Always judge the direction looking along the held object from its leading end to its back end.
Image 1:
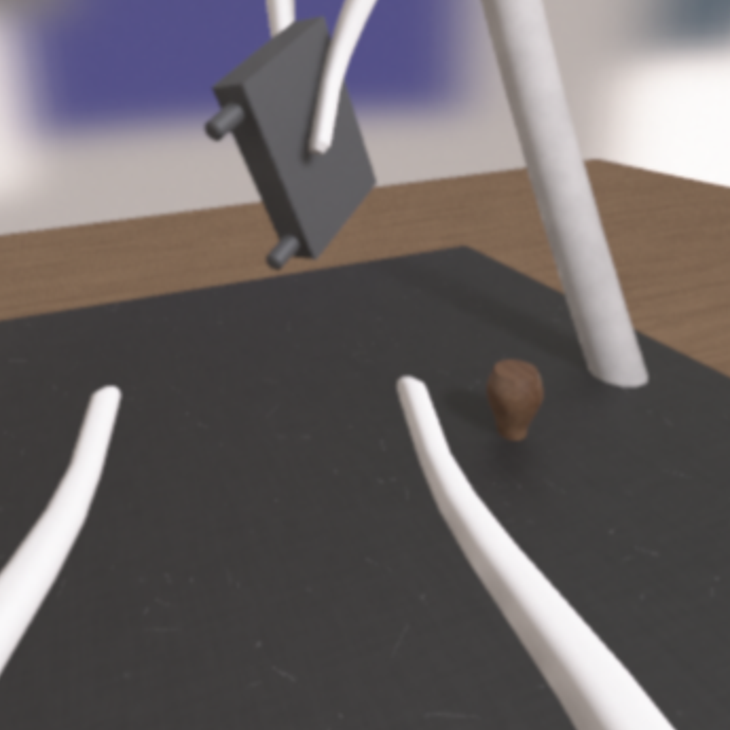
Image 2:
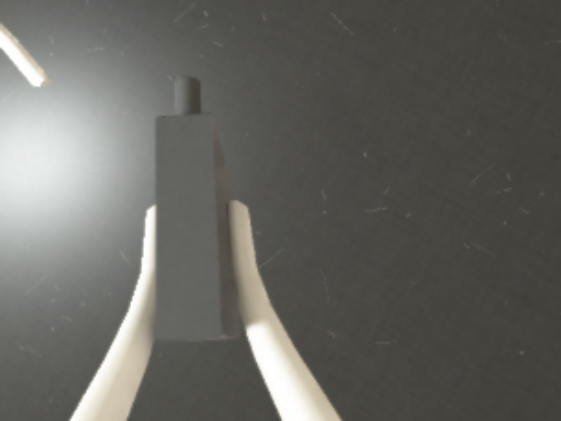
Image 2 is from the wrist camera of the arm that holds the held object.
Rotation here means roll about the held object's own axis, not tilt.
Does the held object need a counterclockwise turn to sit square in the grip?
Yes
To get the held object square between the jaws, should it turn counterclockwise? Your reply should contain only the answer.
Yes
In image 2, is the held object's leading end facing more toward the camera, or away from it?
Away
